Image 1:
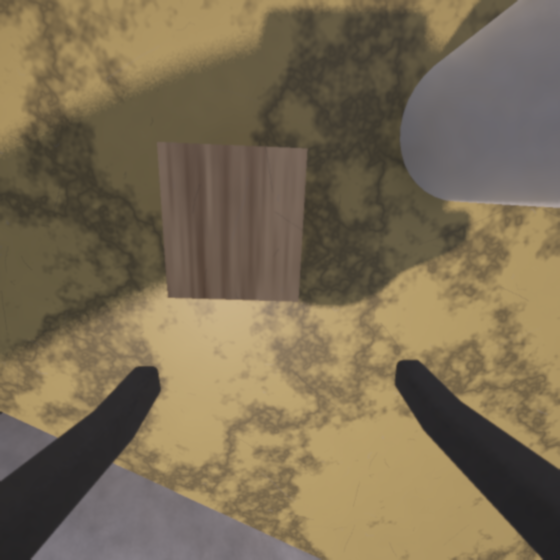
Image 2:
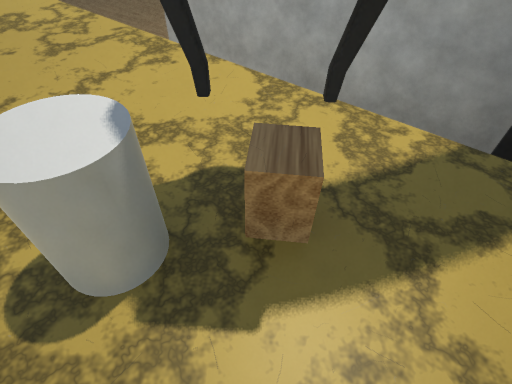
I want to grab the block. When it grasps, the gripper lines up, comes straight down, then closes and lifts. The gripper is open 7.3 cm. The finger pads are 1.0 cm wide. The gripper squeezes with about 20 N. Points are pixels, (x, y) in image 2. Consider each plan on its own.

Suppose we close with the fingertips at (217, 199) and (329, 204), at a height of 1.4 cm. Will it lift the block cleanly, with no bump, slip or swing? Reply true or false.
true

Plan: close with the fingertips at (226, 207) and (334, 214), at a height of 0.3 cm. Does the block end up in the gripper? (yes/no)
yes

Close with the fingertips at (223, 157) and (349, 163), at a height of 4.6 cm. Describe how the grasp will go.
It's held firmly, and lifts cleanly.

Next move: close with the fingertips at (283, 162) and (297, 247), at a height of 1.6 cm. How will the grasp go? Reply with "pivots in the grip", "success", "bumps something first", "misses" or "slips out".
success

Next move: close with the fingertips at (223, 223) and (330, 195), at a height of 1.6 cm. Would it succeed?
Yes.

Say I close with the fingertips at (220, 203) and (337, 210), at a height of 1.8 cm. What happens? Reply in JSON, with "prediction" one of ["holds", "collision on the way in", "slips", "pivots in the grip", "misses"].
{"prediction": "holds"}
